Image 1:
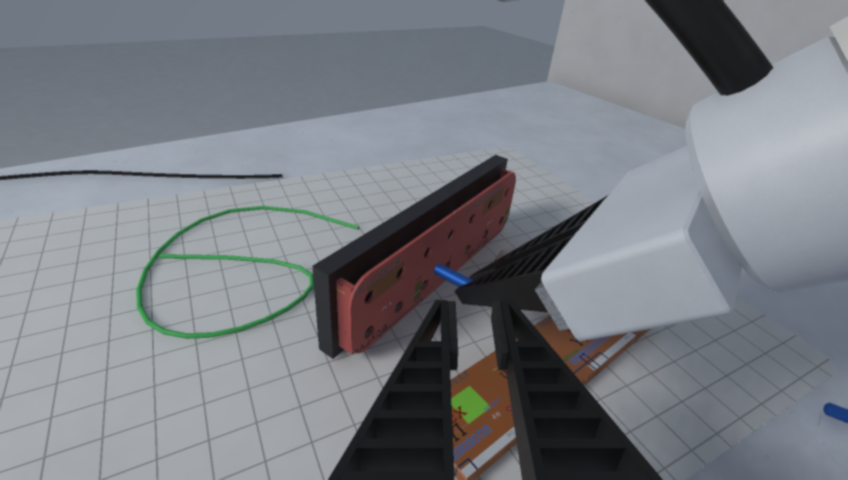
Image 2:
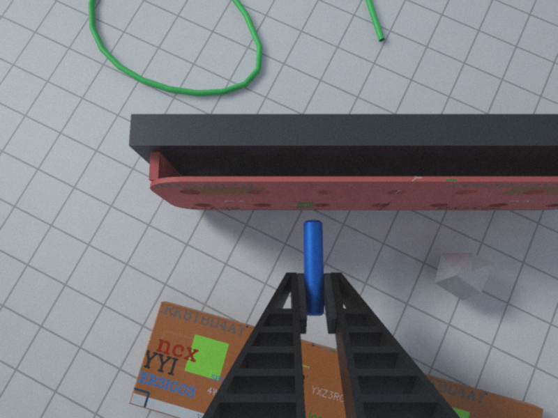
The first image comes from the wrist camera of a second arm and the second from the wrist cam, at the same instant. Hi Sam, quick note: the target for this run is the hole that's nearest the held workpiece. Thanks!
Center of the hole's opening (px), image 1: (427, 252)
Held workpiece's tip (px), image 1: (436, 268)
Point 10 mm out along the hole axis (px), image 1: (442, 260)
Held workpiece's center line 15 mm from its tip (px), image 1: (459, 280)
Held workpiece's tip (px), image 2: (312, 220)
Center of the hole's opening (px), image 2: (328, 192)
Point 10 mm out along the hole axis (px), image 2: (329, 220)
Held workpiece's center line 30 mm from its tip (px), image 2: (314, 308)
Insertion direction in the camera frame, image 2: [0.00, -0.98, 0.18]
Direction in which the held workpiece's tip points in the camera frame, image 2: [0.00, -0.98, 0.18]
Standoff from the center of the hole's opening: 0.010 m
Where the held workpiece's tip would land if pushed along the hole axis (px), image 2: (312, 193)
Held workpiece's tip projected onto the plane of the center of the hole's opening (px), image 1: (421, 261)
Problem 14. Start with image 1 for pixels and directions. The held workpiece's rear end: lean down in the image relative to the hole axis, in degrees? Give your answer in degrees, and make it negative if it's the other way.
0
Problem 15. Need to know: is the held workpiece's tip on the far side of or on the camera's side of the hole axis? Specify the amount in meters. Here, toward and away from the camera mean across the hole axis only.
Camera's side, 0.002 m
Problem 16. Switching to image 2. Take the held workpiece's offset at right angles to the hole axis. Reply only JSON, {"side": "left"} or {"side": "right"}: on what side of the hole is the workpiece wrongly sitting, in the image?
{"side": "left"}
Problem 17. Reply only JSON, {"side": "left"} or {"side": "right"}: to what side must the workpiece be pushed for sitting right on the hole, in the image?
{"side": "right"}
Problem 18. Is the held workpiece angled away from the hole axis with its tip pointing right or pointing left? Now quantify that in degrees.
0 degrees
